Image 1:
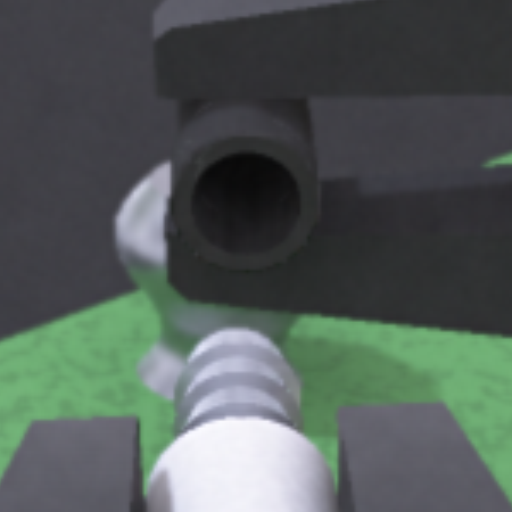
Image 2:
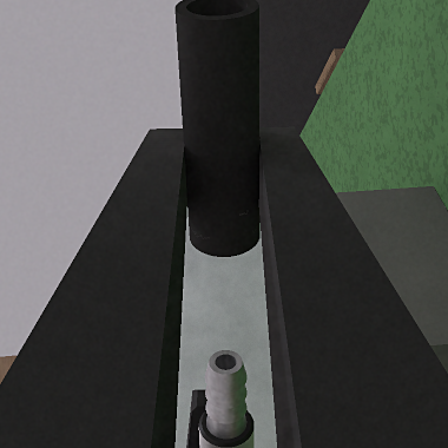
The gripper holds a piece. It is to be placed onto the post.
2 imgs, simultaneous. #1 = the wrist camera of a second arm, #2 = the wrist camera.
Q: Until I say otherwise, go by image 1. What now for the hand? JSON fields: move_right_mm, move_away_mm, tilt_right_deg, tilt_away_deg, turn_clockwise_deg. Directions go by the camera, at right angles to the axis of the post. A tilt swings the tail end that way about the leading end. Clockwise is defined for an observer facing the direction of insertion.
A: {"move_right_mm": -1.3, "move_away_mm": -0.1, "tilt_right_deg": 0, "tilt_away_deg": 1, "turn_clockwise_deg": 0}
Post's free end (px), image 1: (235, 373)
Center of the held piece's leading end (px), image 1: (245, 204)
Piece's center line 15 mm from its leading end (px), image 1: (241, 133)
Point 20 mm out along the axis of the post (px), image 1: (230, 251)
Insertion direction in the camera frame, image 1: [-0.01, 0.51, -0.86]
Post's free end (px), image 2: (225, 362)
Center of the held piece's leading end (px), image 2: (224, 236)
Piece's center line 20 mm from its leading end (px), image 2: (221, 128)
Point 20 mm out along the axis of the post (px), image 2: (224, 277)
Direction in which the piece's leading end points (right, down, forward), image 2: [0.03, 0.86, 0.51]
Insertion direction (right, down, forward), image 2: [0.02, 0.86, 0.51]
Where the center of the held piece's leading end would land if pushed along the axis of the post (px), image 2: (226, 367)
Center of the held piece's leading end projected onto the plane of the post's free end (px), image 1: (256, 373)
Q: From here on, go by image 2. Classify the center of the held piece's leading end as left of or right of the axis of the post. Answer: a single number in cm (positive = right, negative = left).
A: +0.01
